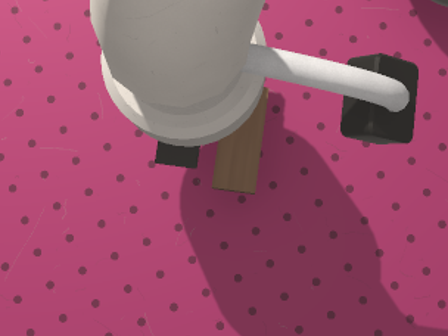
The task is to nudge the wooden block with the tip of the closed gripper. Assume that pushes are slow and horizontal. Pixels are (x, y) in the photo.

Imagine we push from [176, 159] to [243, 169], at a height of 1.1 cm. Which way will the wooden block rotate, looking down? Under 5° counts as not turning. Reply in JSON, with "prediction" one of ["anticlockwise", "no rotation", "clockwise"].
{"prediction": "anticlockwise"}
